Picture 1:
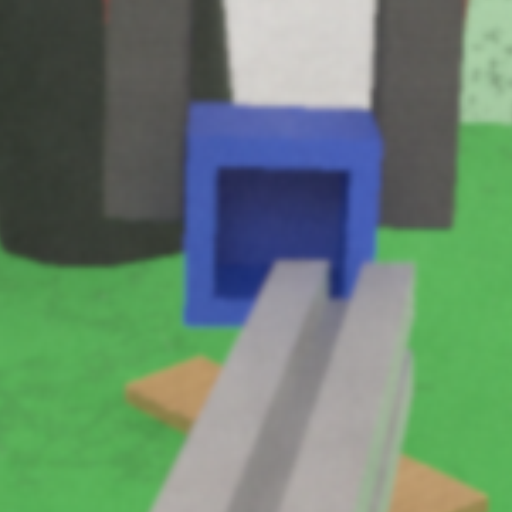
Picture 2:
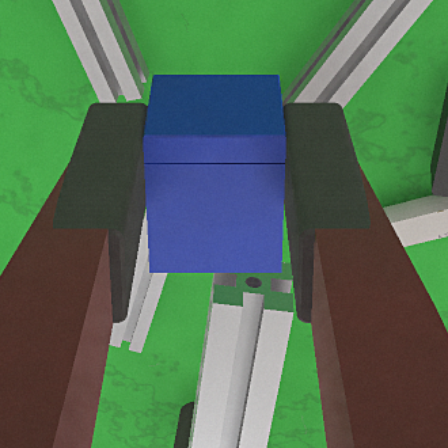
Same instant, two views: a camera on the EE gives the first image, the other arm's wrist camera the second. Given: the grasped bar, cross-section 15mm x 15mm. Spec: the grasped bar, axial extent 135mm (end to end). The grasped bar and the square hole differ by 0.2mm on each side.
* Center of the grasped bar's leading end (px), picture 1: [344, 329]
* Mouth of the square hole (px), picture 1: [281, 234]
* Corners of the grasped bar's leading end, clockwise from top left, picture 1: [277, 260], [415, 263], [411, 398], [276, 394]
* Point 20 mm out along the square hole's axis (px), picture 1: [284, 271]
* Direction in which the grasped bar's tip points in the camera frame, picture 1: [0.12, -0.38, 0.92]
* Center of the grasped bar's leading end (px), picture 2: [253, 282]
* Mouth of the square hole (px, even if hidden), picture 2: [216, 234]
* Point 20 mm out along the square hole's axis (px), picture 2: [216, 323]
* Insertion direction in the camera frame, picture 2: [0.00, -0.88, -0.48]
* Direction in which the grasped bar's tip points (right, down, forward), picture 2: [0.12, -0.87, -0.48]
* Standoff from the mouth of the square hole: 1.60 cm
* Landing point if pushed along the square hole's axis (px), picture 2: [254, 212]
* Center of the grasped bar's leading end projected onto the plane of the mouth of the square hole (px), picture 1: [338, 298]
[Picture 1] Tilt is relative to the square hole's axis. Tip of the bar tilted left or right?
Right
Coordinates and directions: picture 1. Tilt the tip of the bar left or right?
Left
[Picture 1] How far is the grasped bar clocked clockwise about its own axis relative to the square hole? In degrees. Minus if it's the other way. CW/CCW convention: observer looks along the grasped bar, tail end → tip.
-1.8
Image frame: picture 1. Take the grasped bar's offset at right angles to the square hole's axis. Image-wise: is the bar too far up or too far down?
Too far down
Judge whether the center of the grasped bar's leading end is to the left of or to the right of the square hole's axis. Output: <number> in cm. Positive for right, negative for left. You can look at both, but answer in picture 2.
0.69
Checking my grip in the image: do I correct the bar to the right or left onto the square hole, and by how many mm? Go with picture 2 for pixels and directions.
Left, 6.9 mm
